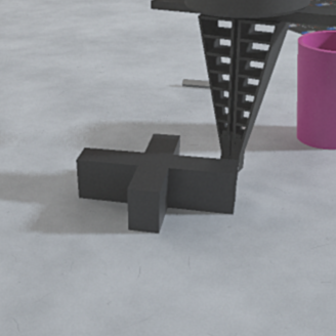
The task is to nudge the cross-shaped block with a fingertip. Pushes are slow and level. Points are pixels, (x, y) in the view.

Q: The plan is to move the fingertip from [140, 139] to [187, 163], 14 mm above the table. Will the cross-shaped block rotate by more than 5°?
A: Yes.

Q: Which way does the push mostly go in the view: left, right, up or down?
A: right
